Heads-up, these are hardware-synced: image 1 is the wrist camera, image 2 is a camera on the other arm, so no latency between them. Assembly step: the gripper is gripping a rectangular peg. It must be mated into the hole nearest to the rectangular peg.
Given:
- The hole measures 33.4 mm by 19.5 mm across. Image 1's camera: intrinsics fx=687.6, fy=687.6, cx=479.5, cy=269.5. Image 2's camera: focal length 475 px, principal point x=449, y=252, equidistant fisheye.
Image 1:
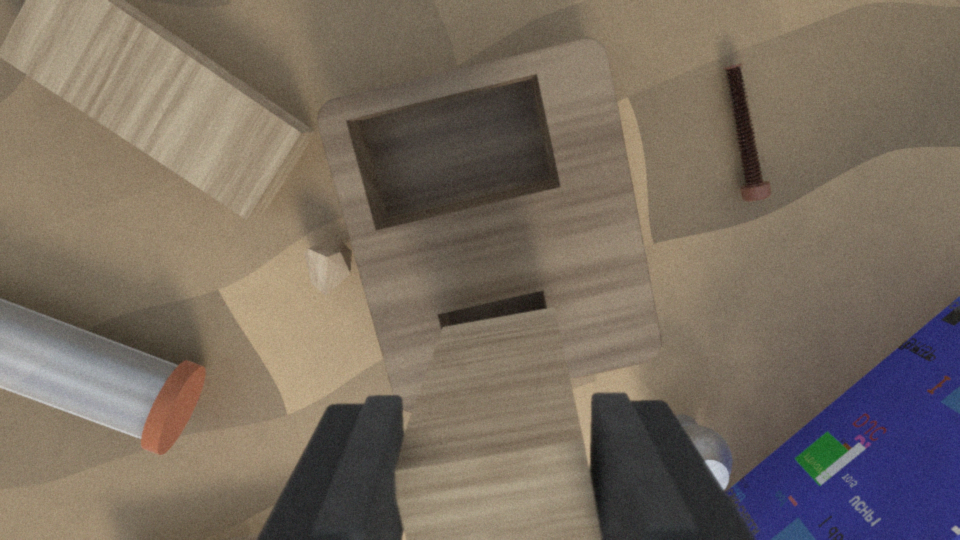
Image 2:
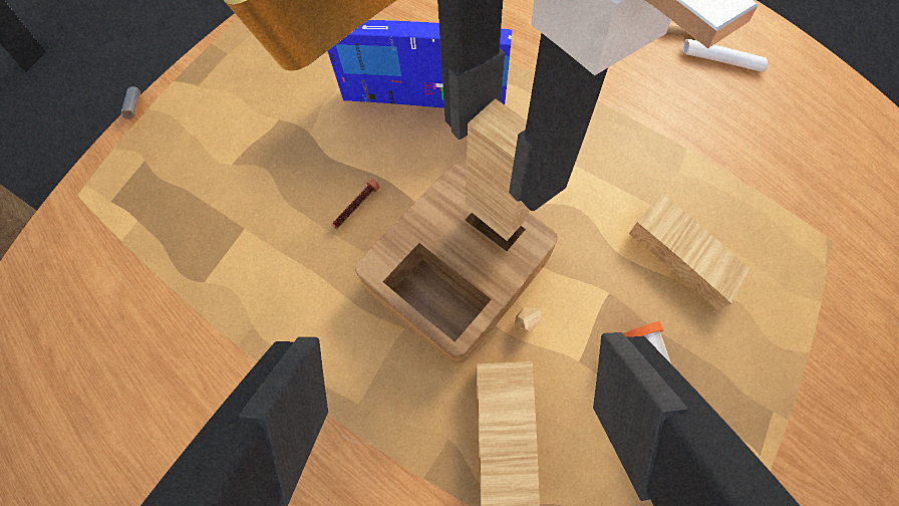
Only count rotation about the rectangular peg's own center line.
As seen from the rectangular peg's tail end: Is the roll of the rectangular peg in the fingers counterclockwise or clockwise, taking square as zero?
Counterclockwise
